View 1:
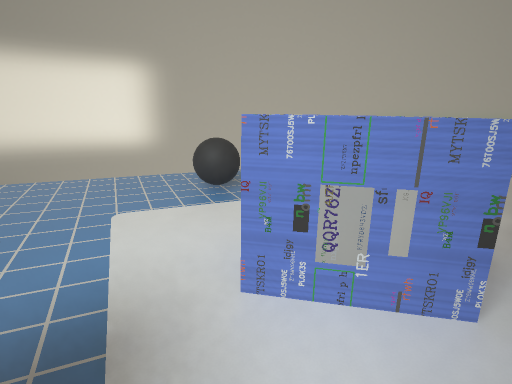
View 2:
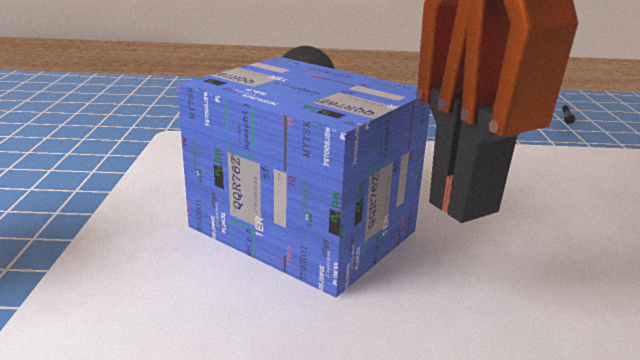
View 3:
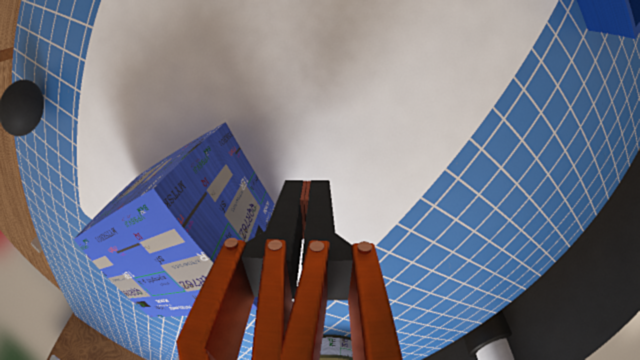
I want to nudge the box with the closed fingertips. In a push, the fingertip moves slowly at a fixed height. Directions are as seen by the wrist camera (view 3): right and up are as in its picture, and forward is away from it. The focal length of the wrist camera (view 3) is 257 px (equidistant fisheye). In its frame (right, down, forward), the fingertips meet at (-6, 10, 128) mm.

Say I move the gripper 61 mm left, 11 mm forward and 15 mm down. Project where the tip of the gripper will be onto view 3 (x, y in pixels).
(205, 223)

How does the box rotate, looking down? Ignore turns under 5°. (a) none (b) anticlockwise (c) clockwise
a
